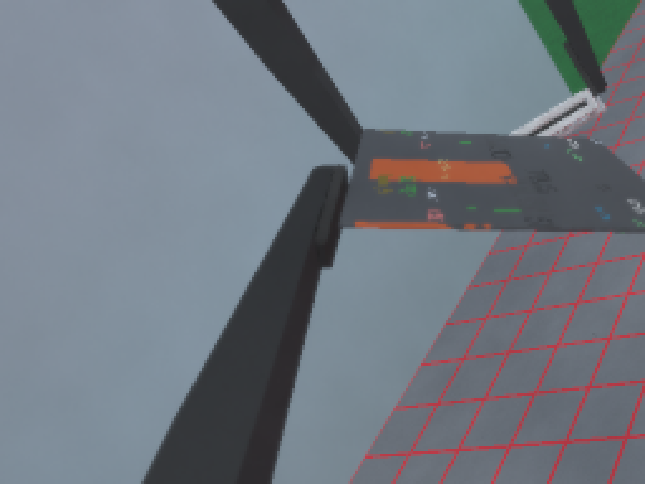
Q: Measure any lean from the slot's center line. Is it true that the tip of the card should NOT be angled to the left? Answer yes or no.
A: yes

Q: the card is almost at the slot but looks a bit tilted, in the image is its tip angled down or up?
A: its tip is angled up.

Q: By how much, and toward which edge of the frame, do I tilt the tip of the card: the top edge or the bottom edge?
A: 8° toward the bottom edge

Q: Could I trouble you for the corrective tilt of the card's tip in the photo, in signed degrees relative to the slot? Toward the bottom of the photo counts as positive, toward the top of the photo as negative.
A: +8°

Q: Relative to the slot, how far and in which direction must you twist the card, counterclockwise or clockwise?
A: Twist it 34° counterclockwise.

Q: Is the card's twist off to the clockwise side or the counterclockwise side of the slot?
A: clockwise

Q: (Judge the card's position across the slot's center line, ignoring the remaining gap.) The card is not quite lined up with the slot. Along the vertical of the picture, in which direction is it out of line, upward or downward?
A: Upward
